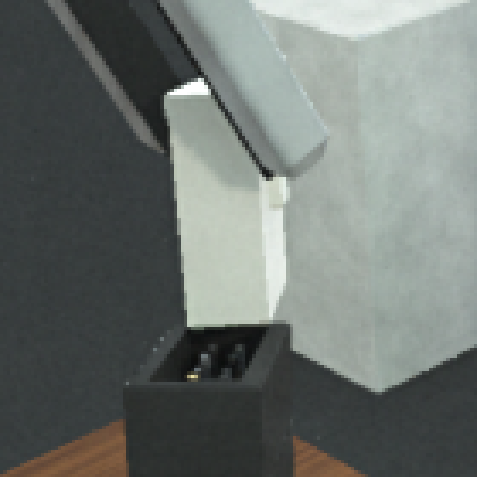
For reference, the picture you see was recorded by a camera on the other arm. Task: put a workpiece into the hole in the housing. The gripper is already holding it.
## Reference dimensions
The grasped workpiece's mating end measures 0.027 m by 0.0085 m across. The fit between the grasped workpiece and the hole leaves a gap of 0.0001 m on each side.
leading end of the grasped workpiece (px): (241, 303)
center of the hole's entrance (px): (213, 351)
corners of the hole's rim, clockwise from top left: (189, 325), (269, 325), (241, 380), (147, 380)
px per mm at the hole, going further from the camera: 2.0
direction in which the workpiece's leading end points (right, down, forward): [0.06, 0.93, 0.37]
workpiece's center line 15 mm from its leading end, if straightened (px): (235, 164)
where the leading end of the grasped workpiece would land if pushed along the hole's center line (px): (241, 316)
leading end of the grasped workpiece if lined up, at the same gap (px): (212, 336)
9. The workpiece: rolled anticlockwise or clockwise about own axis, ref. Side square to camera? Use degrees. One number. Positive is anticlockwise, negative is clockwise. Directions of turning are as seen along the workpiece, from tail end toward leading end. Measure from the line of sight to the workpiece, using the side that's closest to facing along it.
-6
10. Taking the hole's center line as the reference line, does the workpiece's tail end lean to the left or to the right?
left
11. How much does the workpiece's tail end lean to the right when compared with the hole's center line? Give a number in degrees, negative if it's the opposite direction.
-2
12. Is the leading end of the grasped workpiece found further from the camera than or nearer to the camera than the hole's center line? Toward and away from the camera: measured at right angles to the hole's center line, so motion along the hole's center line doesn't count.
further
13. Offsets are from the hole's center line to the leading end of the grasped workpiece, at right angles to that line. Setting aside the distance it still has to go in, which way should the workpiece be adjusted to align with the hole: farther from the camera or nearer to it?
Nearer
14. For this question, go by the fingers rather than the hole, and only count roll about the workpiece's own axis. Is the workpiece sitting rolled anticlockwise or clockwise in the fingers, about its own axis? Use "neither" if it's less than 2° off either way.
clockwise
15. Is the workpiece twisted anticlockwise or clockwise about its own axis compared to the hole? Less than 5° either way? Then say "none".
none
